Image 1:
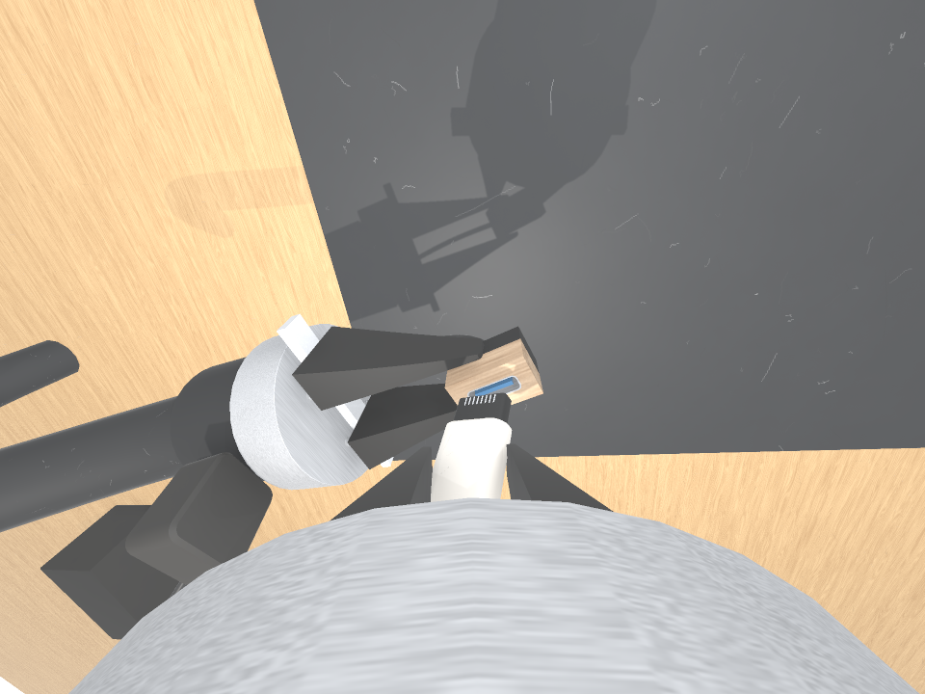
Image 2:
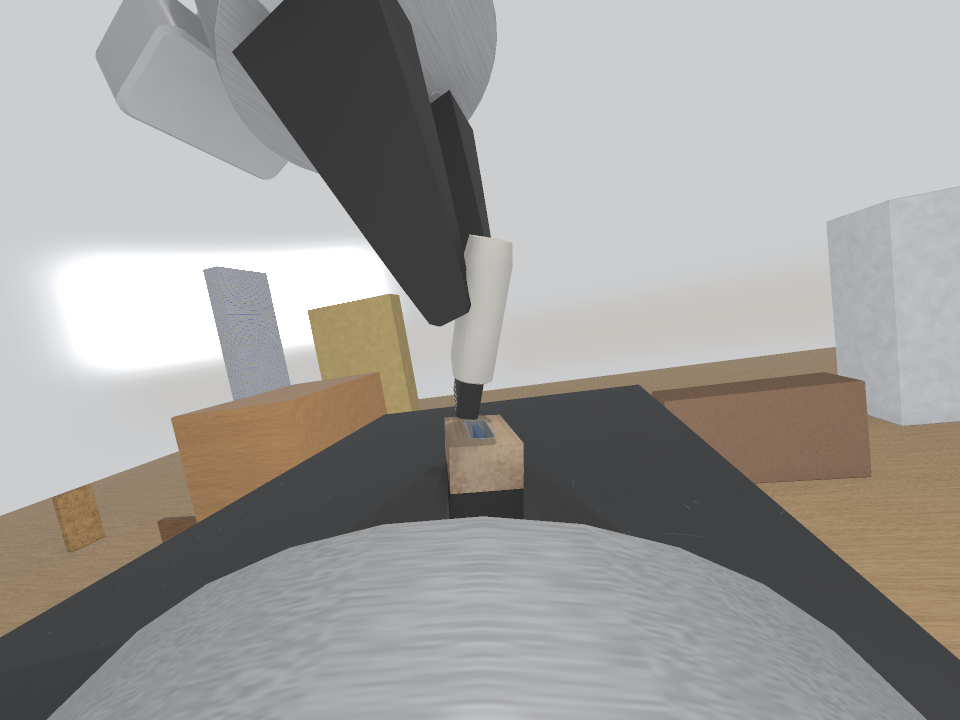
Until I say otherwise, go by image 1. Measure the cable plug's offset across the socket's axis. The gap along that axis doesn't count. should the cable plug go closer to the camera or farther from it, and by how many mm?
farther from the camera, 3.1 mm
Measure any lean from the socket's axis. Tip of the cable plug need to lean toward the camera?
No
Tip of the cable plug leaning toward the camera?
Yes
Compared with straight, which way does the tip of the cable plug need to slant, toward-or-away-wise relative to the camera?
Away from the camera
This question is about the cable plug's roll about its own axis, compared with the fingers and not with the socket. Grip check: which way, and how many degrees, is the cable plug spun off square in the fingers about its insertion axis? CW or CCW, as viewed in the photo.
CCW 29°
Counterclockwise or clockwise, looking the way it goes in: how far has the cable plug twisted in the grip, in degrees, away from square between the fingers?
counterclockwise, 29 degrees
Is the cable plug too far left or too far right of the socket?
left
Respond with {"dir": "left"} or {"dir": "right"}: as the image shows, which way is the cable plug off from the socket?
{"dir": "left"}
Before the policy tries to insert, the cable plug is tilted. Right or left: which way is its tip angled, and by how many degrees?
Right, 12 degrees
